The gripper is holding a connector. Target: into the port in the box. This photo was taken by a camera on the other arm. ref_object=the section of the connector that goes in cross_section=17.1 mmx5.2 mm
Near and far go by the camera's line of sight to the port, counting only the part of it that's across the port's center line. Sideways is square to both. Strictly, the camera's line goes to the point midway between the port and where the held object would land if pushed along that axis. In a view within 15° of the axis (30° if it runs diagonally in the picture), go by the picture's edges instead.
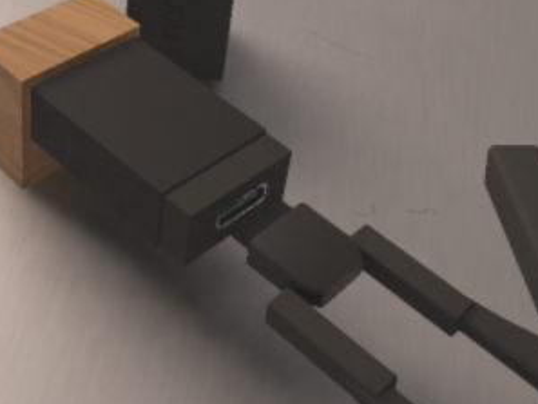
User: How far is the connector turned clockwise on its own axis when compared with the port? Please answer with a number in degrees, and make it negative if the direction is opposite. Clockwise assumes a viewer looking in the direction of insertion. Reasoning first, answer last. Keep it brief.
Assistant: Across its tip, its midline runs from (230, 232) to (275, 198)
Matched to the port, that would run from (230, 231) to (275, 200)
So it's rolled about 4° counterclockwise
So: -4
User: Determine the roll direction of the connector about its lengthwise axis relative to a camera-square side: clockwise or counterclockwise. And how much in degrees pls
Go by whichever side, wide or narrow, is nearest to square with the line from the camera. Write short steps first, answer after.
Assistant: Across its tip, its midline runs from (230, 232) to (275, 198)
Square to the camera, that would run from (233, 242) to (273, 188)
So it's rolled about 35° clockwise
So: clockwise, 35 degrees
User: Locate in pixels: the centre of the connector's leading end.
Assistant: (253, 215)
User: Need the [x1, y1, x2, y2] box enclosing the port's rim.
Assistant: [218, 185, 265, 226]
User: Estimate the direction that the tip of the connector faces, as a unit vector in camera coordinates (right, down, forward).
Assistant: [-0.70, -0.48, 0.53]
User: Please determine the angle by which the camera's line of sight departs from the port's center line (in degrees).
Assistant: 65 degrees
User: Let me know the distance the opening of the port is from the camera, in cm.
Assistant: 27.8 cm
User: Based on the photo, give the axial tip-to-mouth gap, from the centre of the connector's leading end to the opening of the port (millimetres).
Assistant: 3.7 mm
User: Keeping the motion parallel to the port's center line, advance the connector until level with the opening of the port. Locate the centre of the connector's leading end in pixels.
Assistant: (243, 207)
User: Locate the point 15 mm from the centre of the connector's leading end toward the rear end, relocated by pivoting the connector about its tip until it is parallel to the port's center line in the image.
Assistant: (296, 249)
